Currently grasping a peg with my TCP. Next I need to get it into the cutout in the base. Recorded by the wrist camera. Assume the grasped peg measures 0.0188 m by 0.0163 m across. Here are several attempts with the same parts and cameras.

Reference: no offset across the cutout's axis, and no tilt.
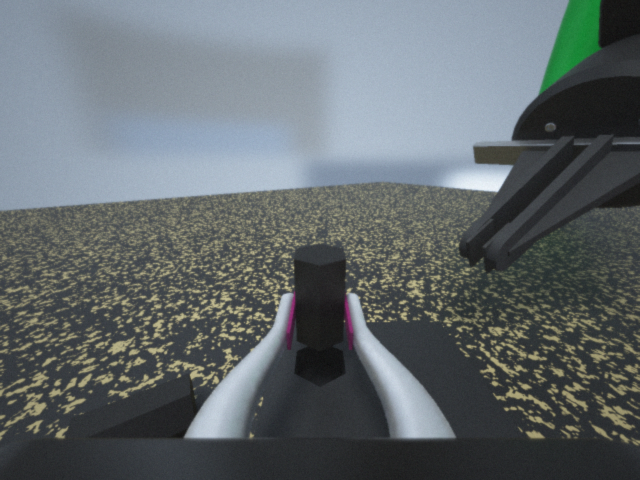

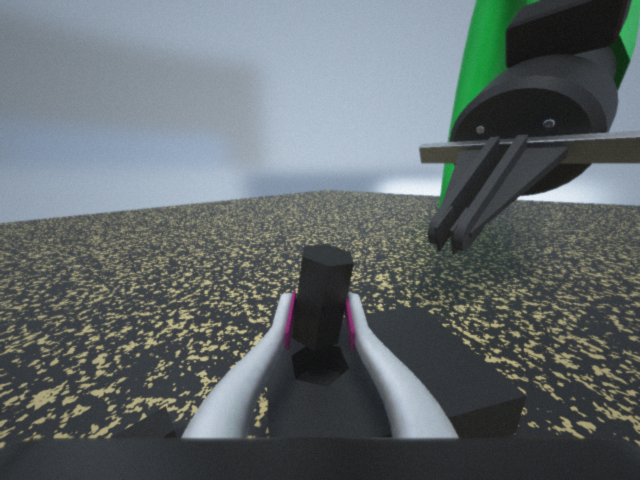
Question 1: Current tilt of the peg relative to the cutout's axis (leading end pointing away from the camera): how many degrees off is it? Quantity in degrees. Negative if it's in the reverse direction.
3
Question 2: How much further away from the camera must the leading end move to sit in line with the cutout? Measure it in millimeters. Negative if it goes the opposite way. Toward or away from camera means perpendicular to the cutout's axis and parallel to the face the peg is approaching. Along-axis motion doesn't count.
-4.8
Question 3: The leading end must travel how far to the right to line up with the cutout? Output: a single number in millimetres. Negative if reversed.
1.3
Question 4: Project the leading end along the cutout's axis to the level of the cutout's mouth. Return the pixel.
(315, 352)

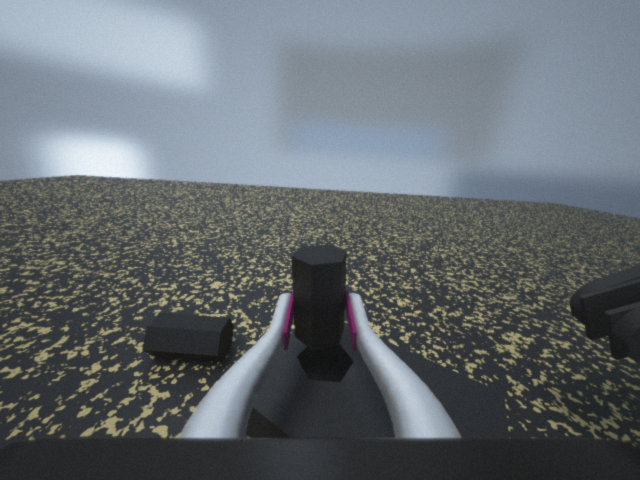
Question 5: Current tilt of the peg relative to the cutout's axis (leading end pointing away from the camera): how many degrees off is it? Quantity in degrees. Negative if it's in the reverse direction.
0
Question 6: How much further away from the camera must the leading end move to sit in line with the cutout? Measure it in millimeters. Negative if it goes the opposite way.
-0.7
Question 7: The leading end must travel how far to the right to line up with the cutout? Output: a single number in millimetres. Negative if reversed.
2.8
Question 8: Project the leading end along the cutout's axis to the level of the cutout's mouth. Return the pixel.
(318, 356)

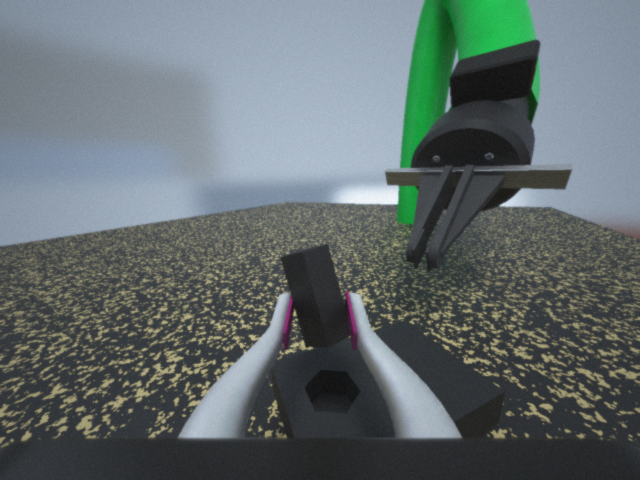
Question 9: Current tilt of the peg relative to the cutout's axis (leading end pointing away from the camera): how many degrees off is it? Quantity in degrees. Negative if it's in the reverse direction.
-13
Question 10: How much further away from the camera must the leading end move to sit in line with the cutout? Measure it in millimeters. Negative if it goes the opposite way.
2.1
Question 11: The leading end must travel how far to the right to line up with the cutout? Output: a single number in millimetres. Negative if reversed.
0.7
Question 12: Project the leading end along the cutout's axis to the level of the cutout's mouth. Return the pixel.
(330, 394)

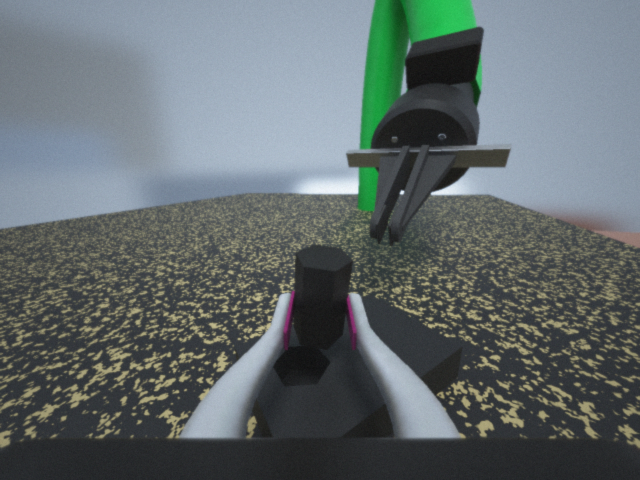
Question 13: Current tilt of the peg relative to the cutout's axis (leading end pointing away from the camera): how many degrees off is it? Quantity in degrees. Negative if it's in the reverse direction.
8
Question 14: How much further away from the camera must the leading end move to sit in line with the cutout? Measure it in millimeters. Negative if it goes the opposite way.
-3.1
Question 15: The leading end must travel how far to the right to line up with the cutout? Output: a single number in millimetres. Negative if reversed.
-6.6
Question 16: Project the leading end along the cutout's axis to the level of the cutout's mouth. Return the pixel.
(318, 356)

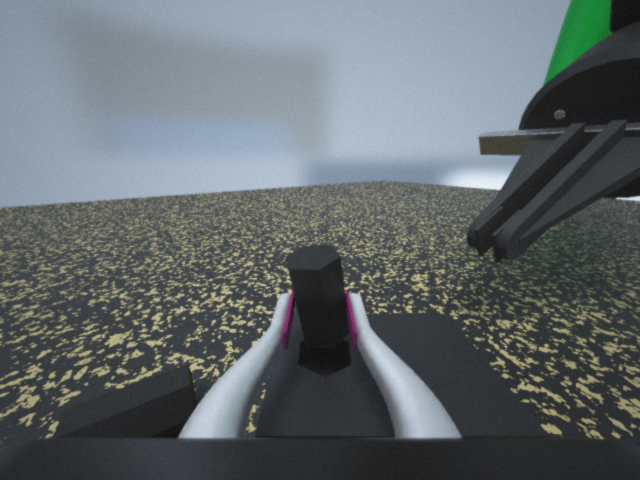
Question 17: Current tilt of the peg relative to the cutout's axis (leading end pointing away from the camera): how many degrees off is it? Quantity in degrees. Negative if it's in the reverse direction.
5
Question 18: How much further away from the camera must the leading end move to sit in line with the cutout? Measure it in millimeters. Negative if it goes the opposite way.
-2.8
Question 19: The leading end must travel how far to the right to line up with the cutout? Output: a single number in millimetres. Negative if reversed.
-0.1
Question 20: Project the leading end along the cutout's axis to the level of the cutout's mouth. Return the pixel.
(324, 346)

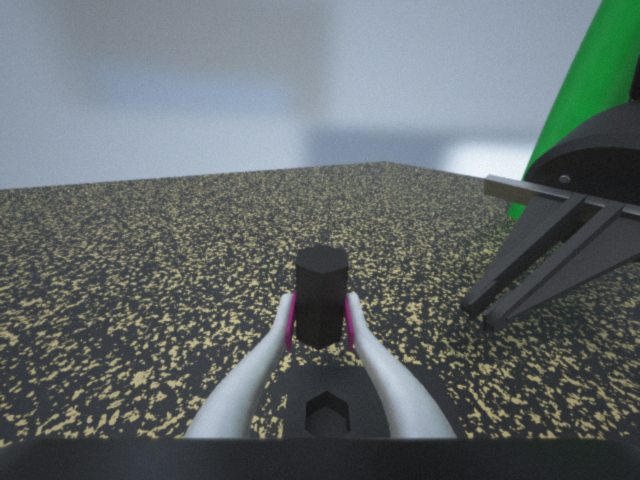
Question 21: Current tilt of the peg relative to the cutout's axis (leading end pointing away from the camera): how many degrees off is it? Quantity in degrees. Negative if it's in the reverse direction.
0
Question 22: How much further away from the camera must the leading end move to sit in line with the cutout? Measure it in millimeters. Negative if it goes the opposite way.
-5.4
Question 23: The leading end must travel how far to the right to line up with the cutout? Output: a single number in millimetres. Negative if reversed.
5.9
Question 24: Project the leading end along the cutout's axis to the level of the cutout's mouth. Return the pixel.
(315, 401)

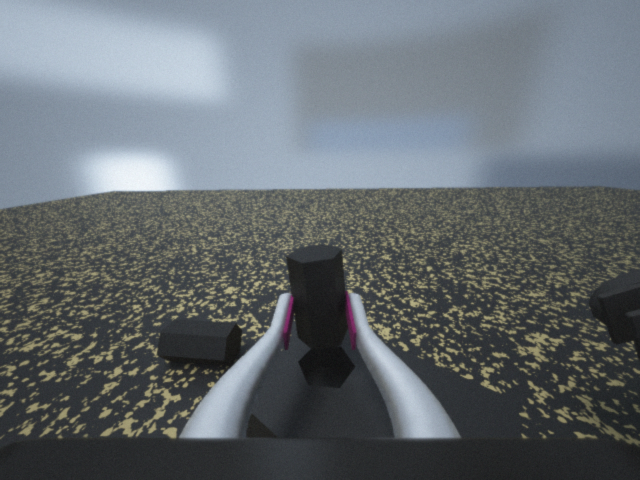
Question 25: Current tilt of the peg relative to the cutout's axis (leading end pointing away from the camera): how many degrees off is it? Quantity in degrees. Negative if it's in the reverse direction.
-3
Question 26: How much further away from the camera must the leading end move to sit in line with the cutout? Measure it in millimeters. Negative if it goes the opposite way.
-1.5
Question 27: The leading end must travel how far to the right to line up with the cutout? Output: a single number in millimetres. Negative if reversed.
1.1
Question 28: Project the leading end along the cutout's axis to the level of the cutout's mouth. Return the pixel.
(323, 361)
